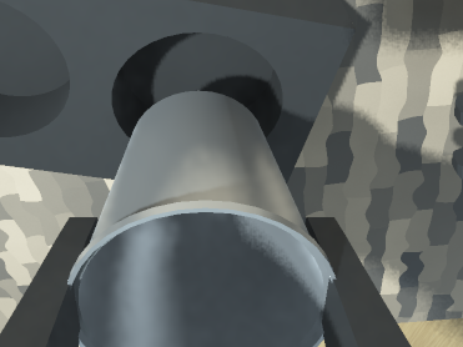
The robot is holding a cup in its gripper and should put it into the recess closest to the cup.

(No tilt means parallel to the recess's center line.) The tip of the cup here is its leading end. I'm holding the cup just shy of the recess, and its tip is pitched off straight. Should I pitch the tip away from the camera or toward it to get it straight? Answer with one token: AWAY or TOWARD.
TOWARD
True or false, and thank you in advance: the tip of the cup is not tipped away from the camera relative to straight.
False
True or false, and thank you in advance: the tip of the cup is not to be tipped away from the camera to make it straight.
True
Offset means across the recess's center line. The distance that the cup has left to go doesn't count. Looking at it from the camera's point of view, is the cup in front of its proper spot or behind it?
behind
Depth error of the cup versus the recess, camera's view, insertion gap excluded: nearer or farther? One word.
farther
